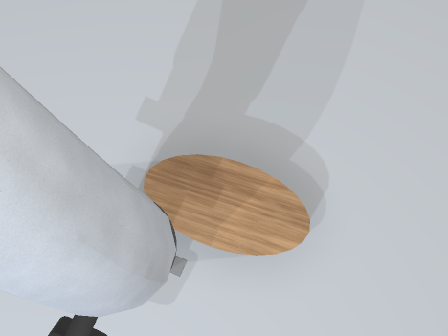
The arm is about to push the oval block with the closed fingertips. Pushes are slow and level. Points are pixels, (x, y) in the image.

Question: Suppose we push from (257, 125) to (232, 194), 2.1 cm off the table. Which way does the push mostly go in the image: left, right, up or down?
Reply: down

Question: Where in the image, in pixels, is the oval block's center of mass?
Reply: (226, 205)

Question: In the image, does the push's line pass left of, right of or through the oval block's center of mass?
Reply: Through it

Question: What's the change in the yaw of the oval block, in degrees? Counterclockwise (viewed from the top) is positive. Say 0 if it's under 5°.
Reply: 0
